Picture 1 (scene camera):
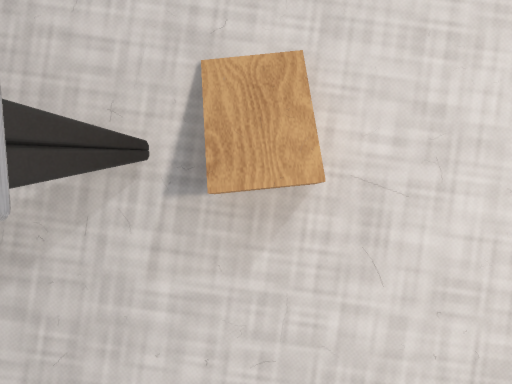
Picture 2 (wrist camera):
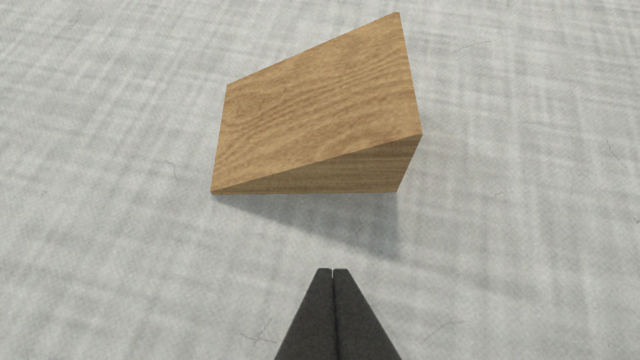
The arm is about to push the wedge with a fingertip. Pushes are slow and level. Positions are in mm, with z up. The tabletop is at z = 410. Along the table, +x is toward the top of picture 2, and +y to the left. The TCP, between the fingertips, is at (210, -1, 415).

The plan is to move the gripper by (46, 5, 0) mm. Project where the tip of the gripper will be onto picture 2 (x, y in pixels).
(316, 160)

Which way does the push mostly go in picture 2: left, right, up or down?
up

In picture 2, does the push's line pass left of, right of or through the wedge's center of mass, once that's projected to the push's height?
Left of it

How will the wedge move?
It slides, and turns clockwise by about 5° (seen from above).

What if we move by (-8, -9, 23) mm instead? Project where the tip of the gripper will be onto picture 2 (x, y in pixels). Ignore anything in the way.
(372, 294)

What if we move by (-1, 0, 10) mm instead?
(333, 279)
